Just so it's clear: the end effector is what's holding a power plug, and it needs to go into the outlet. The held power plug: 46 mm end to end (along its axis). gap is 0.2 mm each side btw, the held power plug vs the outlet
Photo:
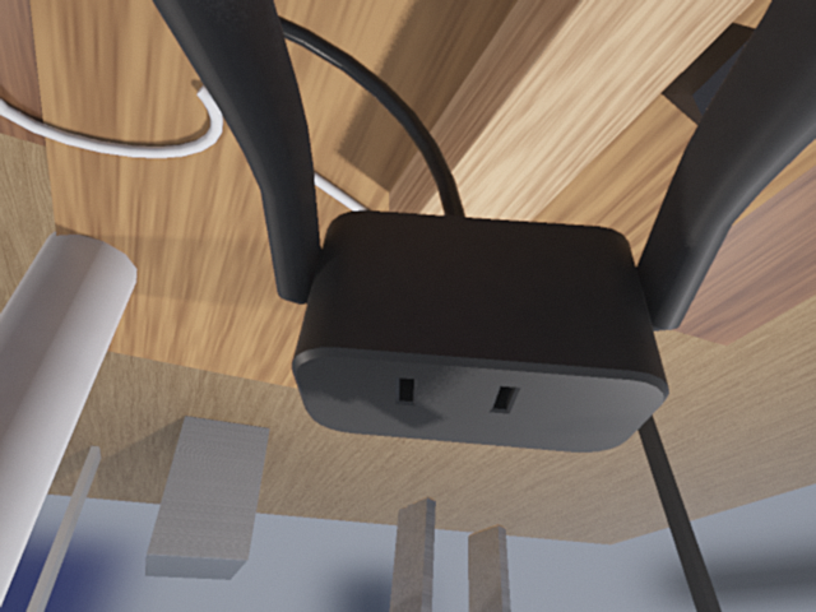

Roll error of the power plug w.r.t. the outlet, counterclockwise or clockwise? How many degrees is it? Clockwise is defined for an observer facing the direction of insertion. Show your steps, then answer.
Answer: Across its tip, its midline runs from (412, 501) to (490, 531)
Matched to the outlet, that would run from (402, 512) to (503, 521)
So it's rolled about 35° clockwise
So: 35° clockwise

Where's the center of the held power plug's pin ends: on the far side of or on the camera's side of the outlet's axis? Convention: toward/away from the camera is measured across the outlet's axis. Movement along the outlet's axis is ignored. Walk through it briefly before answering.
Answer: Tip at (452, 516), outlet at (454, 396)
Gap along the axis ≈ 11.1 mm
Pushed straight in, it lands at (454, 440)
Its miss has a component of 43.8 px away from the camera
Scale that way ≈ 2.99 px/mm
Offset = 43.8 / 2.99 = 14.6 mm
So: Far side

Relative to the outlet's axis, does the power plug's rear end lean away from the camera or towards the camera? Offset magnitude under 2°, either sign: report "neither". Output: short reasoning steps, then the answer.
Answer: Tip at (452, 516)
10 mm back along its center line: (451, 598)
If it were straight, that would be at (450, 599)
The difference has a component of 1.2 px towards the camera
At about 1.05 px/mm, that's 1.2 / 1.05 = 1.1 mm
Its rear end leans asin(1.1 / 10) = 6° that way, so its tip points away from the camera
So: Towards

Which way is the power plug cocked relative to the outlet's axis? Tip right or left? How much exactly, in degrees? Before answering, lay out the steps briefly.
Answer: Tip at (452, 516)
10 mm back along its center line: (451, 598)
If it were straight, that would be at (450, 599)
The difference has a component of 1.1 px right
At about 7.98 px/mm, that's 1.1 / 7.98 = 0.1 mm
Its rear end leans asin(0.1 / 10) = 1° that way, so its tip points left
So: 1° left
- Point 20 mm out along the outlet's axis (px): (450, 569)
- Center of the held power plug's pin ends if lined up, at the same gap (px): (452, 483)
